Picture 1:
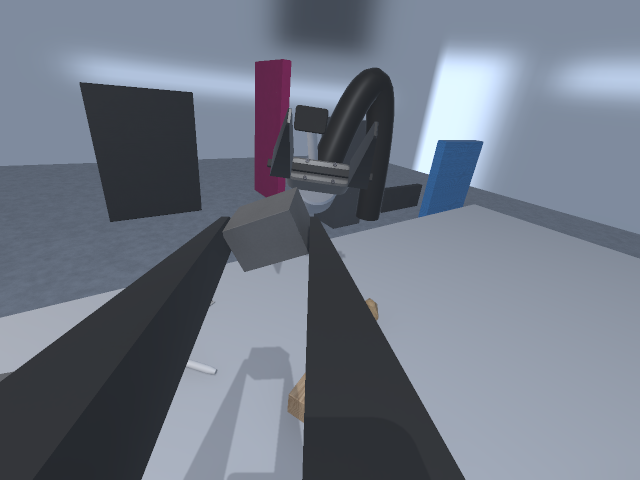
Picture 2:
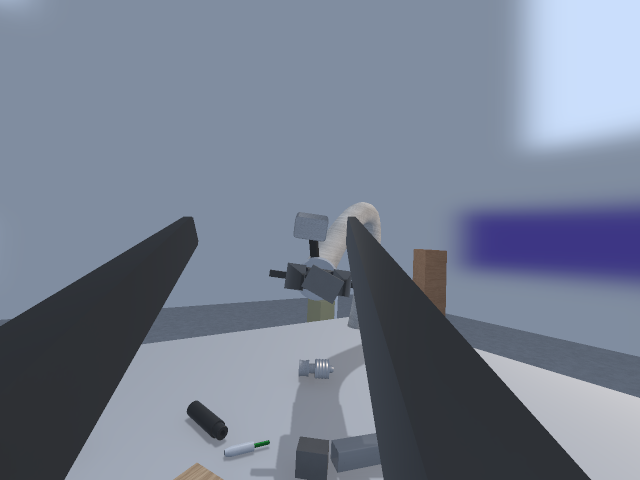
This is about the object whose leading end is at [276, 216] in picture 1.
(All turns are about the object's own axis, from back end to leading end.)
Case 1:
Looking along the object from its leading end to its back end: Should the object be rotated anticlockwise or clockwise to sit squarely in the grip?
anticlockwise
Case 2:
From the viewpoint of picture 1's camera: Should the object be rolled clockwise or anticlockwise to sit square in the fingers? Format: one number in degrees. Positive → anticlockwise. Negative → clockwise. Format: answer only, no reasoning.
-21.1
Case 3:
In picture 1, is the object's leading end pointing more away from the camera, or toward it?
away
